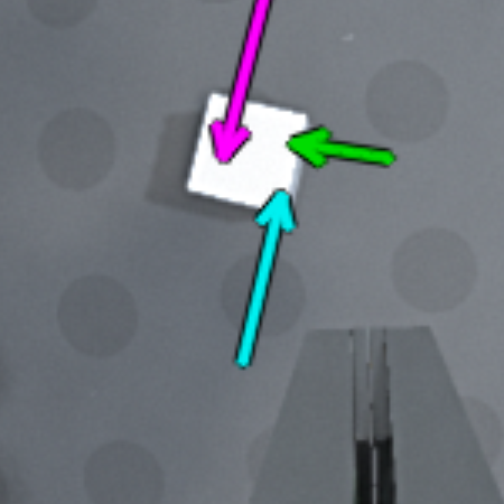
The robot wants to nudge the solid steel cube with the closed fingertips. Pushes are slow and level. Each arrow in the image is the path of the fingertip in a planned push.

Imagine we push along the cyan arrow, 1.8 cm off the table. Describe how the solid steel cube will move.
It slides, and turns counterclockwise by about 20° (seen from above).
